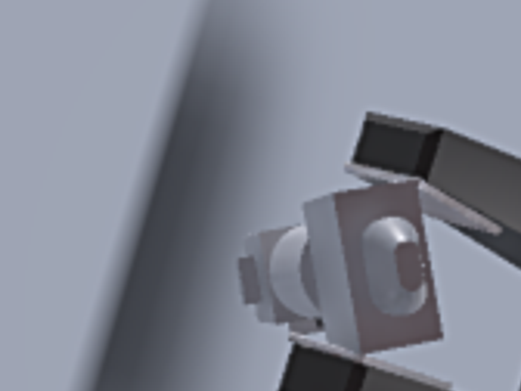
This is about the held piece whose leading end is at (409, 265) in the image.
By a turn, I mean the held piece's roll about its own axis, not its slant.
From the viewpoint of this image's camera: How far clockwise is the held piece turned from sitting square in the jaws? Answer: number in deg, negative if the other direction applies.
-28
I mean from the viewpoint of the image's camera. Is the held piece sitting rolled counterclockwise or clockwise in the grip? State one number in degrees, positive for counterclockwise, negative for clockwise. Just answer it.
28
